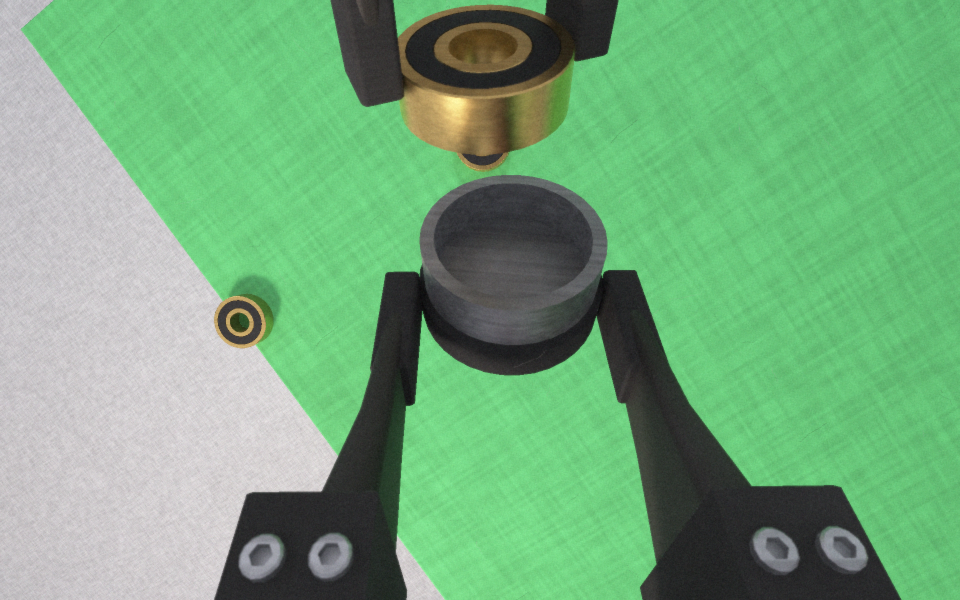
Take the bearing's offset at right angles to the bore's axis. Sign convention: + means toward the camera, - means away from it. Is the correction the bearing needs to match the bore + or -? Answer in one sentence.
The correction is +.
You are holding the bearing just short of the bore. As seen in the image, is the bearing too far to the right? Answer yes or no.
No
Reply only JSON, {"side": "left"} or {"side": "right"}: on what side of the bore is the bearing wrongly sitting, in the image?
{"side": "left"}
